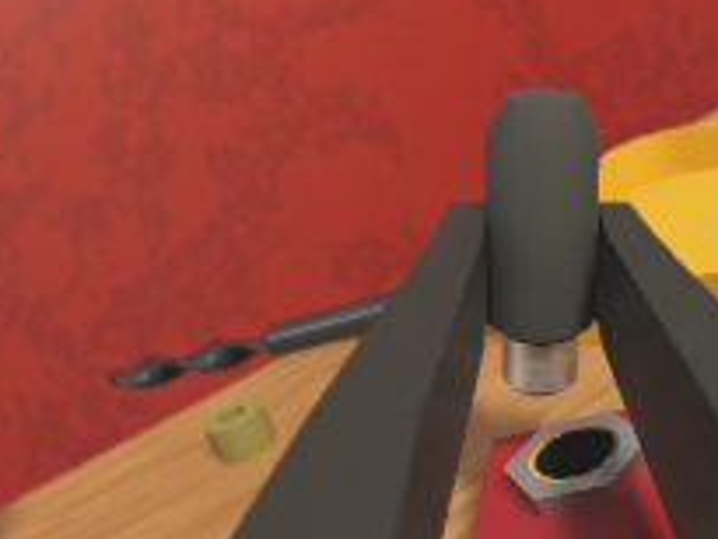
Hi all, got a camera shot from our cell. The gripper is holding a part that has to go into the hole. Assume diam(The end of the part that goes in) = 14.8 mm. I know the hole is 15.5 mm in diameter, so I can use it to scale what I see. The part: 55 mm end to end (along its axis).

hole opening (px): (574, 452)
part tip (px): (539, 383)
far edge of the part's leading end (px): (535, 371)
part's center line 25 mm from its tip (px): (541, 262)
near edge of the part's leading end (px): (543, 396)
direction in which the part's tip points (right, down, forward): [0.00, 0.97, 0.23]
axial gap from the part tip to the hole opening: 9 mm
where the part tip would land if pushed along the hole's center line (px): (553, 421)
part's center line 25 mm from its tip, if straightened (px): (497, 268)
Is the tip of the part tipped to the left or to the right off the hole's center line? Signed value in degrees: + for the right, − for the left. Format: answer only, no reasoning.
-18
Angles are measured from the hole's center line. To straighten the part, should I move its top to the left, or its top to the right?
Top to the left
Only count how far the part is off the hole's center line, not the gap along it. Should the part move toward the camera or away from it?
toward
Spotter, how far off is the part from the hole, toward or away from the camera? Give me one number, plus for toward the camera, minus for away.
-13 mm
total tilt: 18 degrees
